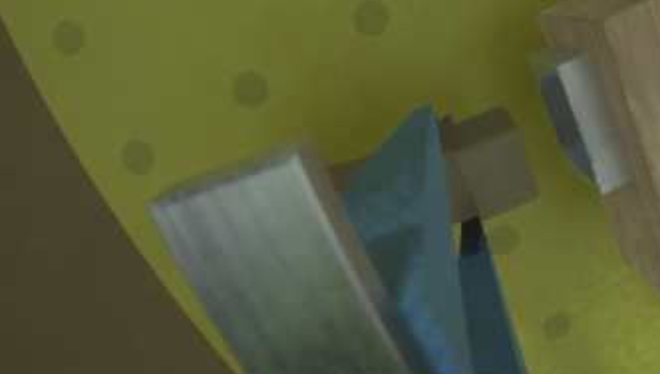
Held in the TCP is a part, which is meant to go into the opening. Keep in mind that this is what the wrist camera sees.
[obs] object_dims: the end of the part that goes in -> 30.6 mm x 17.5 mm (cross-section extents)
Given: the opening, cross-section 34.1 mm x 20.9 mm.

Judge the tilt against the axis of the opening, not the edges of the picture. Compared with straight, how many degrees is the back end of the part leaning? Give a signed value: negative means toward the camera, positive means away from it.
+5°

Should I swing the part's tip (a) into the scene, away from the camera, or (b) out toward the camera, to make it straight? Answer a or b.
a

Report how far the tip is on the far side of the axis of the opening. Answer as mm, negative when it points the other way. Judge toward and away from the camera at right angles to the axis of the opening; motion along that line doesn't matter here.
6

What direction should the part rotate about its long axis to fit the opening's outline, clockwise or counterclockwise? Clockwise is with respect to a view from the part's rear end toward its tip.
counterclockwise

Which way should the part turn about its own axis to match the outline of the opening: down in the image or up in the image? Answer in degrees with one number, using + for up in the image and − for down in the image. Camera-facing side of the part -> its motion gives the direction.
28

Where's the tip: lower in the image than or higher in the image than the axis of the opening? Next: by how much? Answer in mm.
0 mm

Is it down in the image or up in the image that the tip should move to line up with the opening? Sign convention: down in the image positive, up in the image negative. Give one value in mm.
0

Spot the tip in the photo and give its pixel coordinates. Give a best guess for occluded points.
[519, 145]

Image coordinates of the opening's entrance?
[563, 123]

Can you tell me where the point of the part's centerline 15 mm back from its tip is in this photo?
[469, 167]

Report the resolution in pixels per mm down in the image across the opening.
3.6

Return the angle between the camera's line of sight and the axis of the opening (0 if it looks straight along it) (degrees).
74°

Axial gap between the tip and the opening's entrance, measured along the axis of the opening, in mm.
13 mm

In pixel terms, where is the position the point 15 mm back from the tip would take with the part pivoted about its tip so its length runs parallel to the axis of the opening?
[470, 168]

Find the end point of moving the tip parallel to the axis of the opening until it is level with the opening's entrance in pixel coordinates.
[559, 126]
